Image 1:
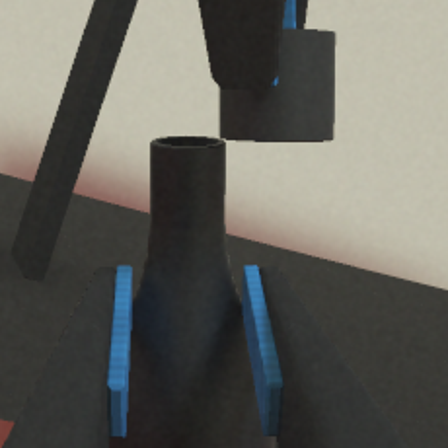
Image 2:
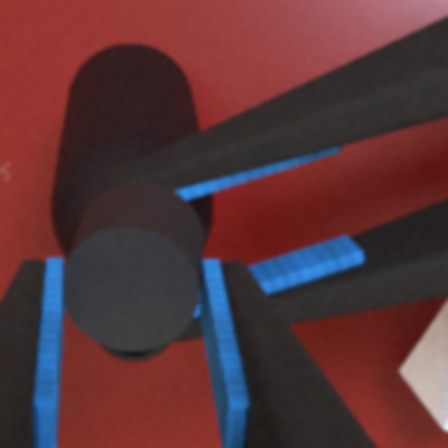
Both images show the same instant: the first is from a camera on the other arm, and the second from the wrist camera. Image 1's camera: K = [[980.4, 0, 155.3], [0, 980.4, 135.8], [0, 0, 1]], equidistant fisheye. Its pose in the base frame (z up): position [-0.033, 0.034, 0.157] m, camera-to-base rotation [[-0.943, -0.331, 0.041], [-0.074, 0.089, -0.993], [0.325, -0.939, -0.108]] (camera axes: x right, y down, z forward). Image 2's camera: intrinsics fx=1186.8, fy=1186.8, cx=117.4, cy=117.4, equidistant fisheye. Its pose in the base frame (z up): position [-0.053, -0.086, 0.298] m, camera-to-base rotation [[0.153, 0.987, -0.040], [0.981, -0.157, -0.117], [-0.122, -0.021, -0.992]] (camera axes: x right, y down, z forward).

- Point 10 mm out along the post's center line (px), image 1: (188, 71)

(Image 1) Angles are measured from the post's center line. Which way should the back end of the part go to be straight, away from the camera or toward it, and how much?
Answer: Toward the camera, 6 degrees.
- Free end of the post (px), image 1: (188, 141)
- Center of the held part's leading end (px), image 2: (141, 239)
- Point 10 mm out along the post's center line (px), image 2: (135, 362)
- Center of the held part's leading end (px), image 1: (276, 139)
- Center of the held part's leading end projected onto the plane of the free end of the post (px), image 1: (276, 145)
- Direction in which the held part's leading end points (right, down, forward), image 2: [0.10, -0.30, 0.95]
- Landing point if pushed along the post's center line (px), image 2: (141, 237)
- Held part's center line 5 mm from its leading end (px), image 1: (276, 103)
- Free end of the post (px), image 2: (134, 326)
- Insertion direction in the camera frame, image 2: [0.00, -0.29, 0.96]

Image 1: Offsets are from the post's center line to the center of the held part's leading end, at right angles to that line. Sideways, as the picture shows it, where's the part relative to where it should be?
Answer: Too far right
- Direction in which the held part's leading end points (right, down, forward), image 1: [-0.01, 1.00, 0.05]

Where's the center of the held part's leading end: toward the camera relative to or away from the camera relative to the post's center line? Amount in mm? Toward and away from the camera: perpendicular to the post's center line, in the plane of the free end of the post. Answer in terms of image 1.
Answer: Toward, 3.1 mm

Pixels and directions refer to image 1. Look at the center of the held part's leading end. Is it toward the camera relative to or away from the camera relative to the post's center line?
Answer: Toward

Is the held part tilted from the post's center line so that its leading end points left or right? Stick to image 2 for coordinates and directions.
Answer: Right

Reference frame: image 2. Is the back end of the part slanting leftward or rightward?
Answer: It slants leftward.
